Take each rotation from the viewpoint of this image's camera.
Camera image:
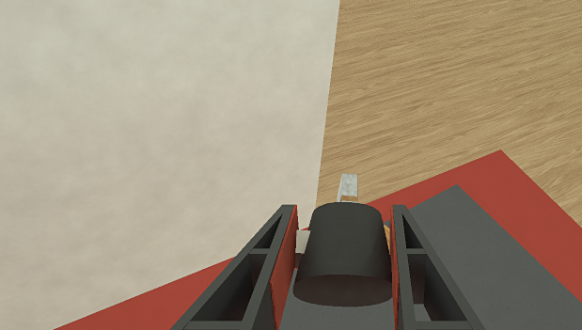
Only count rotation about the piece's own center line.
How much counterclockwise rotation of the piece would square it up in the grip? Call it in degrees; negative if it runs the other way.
10
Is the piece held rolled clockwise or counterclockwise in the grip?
clockwise
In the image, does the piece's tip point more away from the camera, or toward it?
away
